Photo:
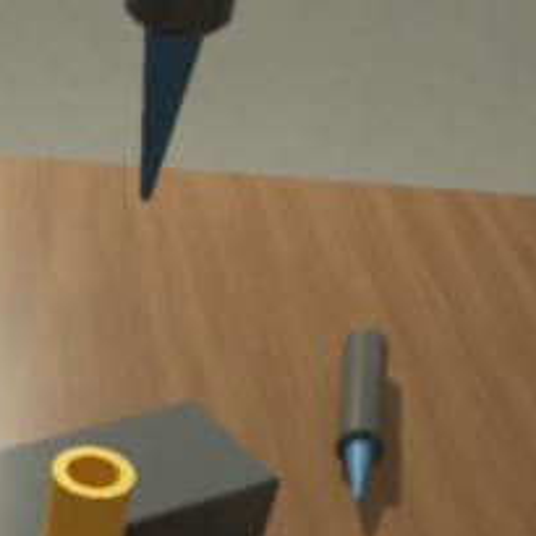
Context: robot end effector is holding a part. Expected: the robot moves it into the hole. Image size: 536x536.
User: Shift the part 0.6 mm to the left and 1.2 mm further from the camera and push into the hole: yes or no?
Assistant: Yes. It's already straight, so go ahead.
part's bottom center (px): x=145, y=198
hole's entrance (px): x=93, y=471
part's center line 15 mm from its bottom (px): x=167, y=69
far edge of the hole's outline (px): x=96, y=455
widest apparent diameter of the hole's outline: 56 px
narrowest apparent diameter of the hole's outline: 33 px
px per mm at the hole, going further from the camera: 4.2
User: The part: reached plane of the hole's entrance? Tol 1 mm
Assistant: no
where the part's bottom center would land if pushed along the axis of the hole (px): x=97, y=477
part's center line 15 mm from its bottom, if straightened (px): x=167, y=69
